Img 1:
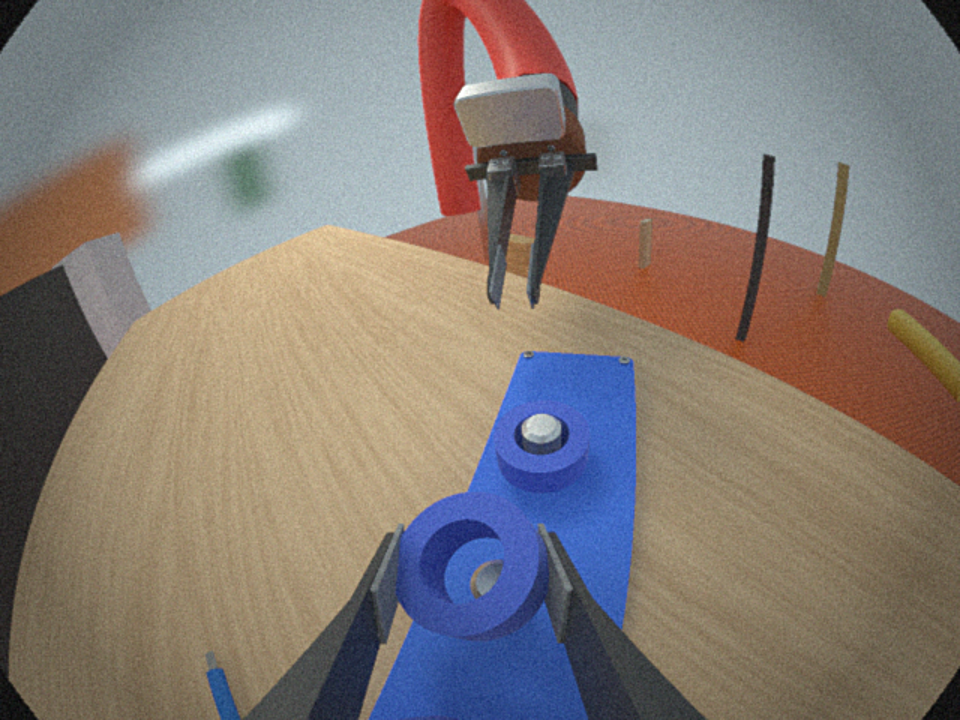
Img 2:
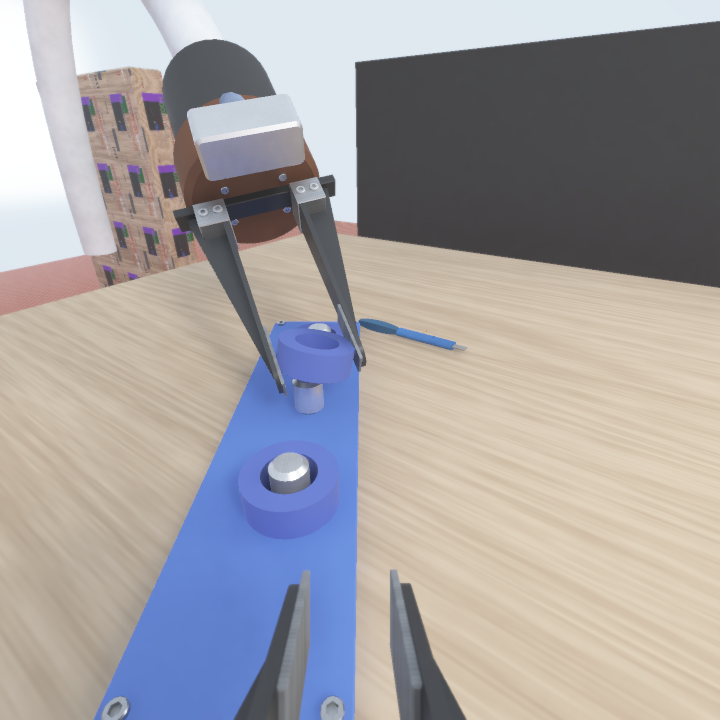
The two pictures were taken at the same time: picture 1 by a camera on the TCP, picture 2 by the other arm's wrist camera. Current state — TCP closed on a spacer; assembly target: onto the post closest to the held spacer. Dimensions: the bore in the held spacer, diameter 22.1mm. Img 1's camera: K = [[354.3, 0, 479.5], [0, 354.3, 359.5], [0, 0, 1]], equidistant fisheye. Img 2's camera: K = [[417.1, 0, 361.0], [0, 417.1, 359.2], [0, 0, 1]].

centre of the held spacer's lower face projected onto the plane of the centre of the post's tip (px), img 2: (313, 376)
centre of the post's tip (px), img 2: (307, 377)
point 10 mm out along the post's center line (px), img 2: (305, 359)

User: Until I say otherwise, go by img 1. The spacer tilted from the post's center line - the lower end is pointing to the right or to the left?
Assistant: right

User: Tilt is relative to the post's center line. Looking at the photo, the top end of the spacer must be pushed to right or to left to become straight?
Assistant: right
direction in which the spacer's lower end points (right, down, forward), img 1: [0.36, 0.72, 0.60]
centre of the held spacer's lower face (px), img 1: (481, 574)

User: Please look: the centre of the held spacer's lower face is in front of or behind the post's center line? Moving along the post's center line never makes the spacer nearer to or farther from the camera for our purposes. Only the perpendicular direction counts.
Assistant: behind

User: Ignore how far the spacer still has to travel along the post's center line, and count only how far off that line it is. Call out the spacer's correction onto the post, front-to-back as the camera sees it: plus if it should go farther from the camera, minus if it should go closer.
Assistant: -1 mm
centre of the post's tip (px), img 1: (496, 581)
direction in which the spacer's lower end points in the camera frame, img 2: [-0.18, 0.92, 0.35]
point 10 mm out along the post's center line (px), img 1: (491, 569)
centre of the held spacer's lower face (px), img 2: (313, 367)
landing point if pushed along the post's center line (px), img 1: (484, 580)
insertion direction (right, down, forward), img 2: [0.01, 0.88, 0.48]
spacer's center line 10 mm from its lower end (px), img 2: (316, 349)

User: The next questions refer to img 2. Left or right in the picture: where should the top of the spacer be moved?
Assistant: Left

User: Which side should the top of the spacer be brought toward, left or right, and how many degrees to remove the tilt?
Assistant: Left, 12°
